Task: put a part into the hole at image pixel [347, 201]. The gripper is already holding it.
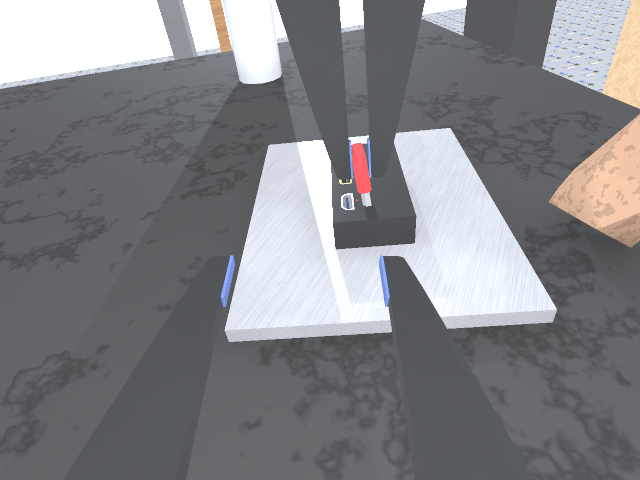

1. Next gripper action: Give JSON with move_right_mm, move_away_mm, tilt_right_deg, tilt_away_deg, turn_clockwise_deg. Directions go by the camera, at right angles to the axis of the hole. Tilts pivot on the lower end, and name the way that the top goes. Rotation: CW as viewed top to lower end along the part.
{"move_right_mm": -10.3, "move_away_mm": 3.6, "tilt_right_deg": 7, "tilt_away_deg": 0, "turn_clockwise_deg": 0}
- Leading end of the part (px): (366, 199)
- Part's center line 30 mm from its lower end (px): (357, 149)
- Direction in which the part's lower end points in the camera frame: [0.21, 0.77, 0.60]
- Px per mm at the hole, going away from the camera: 1.0
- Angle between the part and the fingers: 11 deg
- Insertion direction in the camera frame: [0.10, 0.78, 0.62]
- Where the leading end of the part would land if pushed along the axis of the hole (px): (366, 204)
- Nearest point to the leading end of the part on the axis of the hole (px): (347, 197)
